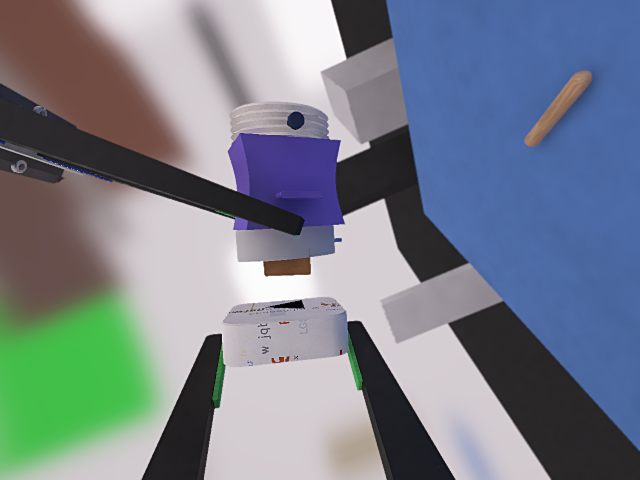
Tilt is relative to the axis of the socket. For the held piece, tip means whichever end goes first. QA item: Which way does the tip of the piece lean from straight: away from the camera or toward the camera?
The tip leans 3° away from the camera.
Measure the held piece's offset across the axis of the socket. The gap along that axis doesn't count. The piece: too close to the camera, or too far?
Too close
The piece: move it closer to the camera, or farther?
Farther
